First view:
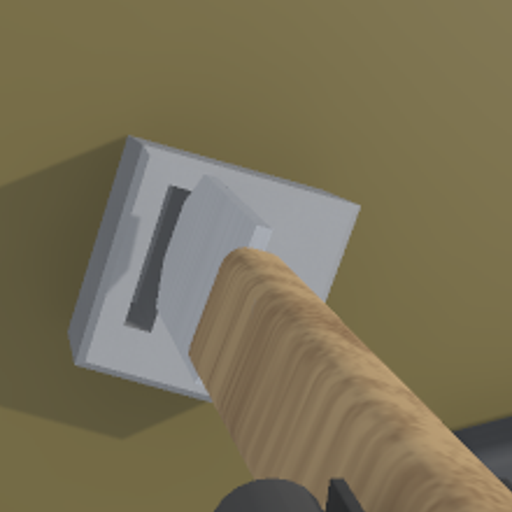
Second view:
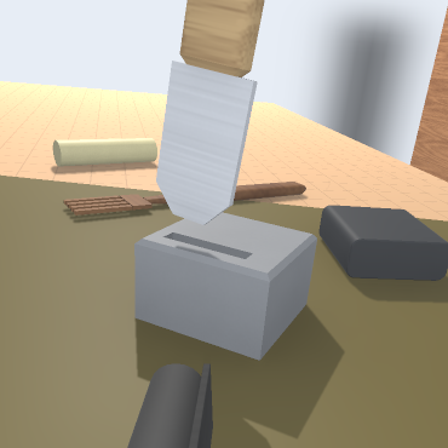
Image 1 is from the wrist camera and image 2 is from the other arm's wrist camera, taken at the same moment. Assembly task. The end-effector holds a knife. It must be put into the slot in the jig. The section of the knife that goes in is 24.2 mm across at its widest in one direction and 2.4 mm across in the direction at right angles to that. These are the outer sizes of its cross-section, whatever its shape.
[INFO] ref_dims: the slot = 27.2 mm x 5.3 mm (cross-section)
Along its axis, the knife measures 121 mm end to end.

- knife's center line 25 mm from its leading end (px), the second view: [203, 131]
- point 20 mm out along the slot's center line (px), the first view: [176, 282]
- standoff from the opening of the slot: 6.4 mm
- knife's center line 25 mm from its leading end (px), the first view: [208, 274]
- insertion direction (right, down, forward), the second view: [-0.10, 0.89, 0.44]
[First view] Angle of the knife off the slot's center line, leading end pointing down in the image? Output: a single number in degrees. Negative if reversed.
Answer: -6.2
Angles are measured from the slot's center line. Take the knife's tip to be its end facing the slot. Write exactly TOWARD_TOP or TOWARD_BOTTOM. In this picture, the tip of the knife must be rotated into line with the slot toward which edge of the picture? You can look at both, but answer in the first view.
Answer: TOWARD_BOTTOM
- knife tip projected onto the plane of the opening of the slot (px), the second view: [188, 239]
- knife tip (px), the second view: [189, 219]
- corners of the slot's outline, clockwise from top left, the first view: [168, 184], [197, 192], [151, 332], [123, 325]
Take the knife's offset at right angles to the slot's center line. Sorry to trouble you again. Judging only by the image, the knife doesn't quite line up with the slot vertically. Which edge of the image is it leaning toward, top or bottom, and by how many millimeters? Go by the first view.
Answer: Top, 6.3 mm
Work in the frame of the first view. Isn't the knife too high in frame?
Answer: Yes
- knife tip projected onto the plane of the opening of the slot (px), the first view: [171, 226]
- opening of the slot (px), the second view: [207, 245]
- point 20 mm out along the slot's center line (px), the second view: [211, 177]
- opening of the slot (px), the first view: [159, 260]
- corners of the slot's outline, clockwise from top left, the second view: [163, 237], [172, 232], [253, 253], [245, 259]
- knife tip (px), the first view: [177, 231]
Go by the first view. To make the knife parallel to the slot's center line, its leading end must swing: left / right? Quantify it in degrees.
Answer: right, 2.5°
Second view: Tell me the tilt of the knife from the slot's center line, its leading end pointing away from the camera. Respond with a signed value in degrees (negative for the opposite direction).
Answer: -1.0
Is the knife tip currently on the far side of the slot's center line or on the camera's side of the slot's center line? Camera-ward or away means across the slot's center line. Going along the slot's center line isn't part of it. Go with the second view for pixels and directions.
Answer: far side
